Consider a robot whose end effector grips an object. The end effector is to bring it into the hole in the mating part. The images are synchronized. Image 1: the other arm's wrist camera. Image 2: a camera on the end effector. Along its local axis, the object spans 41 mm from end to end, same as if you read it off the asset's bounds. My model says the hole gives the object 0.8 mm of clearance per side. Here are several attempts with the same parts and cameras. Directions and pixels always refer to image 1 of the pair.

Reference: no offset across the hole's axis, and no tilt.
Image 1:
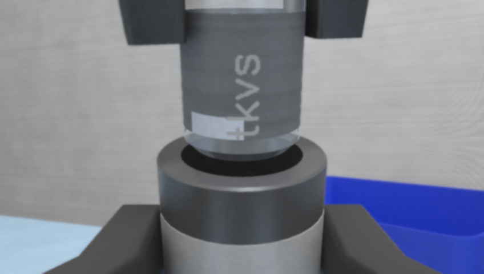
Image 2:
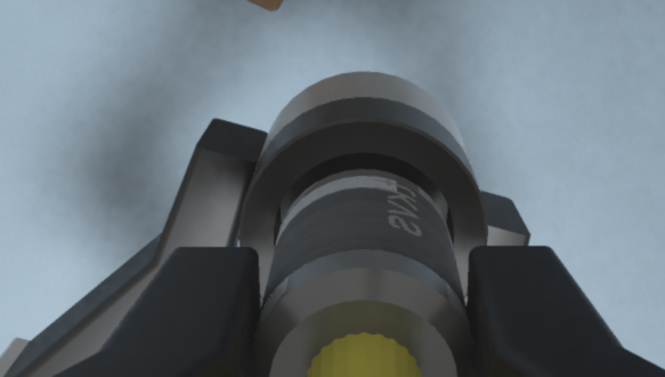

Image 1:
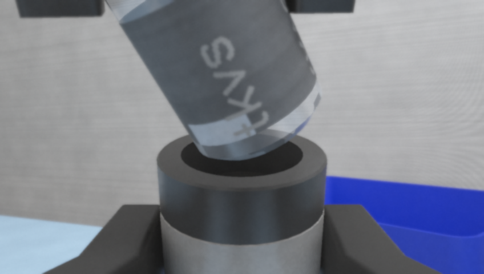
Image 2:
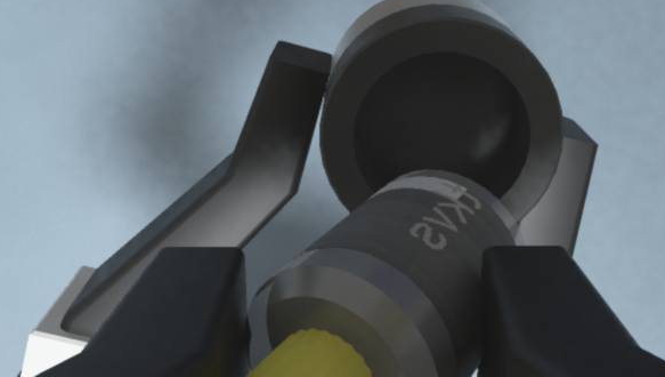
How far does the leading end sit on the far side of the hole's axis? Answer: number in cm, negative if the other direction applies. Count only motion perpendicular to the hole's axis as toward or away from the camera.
-1.00
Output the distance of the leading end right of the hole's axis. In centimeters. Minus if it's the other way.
0.35
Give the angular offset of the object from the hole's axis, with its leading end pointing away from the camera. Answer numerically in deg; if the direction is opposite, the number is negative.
11
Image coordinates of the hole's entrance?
(241, 152)
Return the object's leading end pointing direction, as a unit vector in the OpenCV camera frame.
[0.44, 0.78, 0.44]

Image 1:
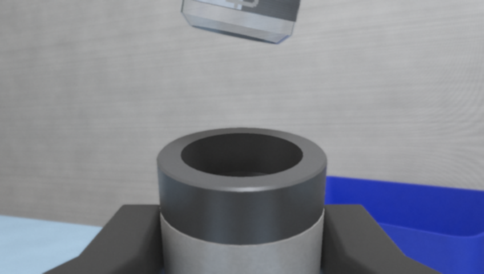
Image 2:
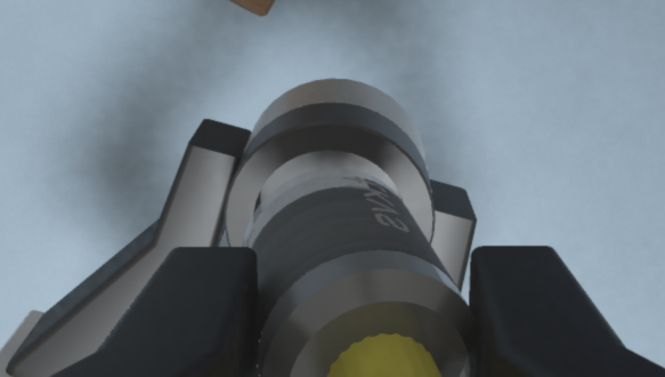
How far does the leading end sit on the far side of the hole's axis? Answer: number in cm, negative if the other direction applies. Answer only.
0.65
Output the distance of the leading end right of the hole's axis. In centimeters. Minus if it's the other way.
-0.13
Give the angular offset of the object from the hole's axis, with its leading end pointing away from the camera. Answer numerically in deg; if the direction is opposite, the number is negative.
-3
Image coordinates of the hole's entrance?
(241, 152)
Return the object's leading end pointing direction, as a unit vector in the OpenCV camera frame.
[-0.20, 0.94, 0.27]

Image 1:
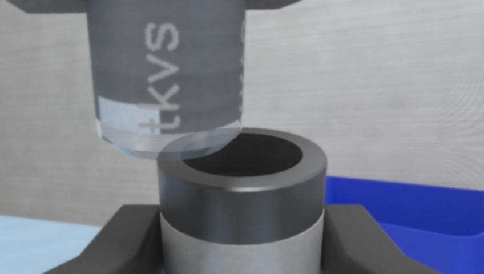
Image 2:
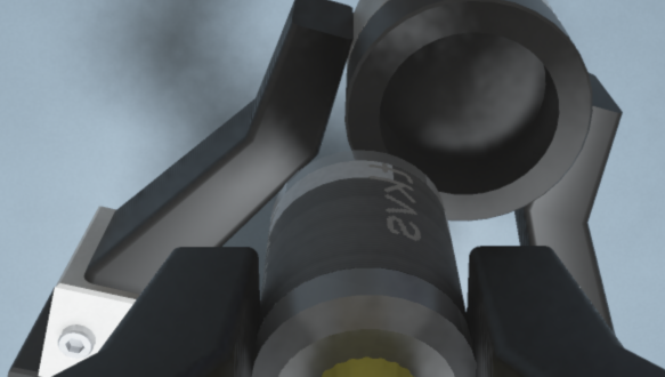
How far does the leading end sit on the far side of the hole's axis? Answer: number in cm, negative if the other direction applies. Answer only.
-1.22
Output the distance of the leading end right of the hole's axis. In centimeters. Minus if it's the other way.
-1.13
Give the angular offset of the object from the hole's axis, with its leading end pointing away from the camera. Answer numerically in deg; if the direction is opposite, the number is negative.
1
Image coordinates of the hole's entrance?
(241, 152)
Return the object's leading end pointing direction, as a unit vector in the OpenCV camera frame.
[-0.03, 0.94, 0.34]

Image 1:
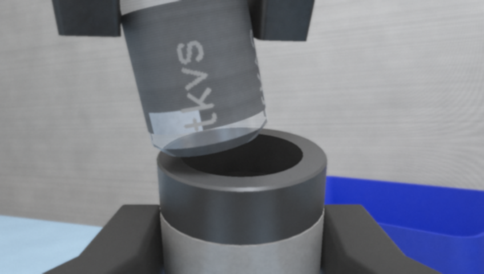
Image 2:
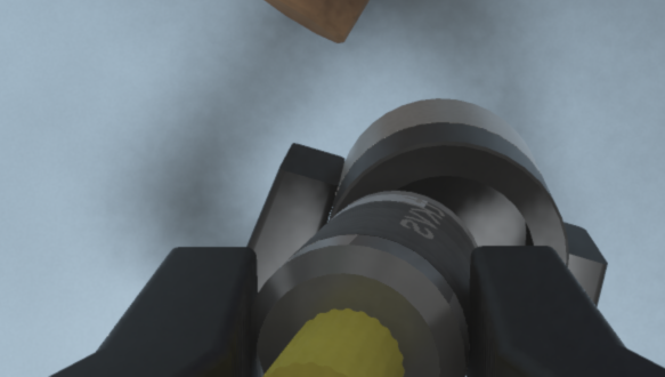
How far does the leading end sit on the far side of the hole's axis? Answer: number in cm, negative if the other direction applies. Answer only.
-0.16
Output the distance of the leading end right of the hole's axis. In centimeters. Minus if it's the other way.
-0.53
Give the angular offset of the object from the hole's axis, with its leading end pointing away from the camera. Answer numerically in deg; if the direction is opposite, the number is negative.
-5
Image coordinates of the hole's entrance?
(241, 152)
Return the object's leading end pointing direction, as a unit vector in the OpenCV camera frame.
[0.19, 0.95, 0.24]
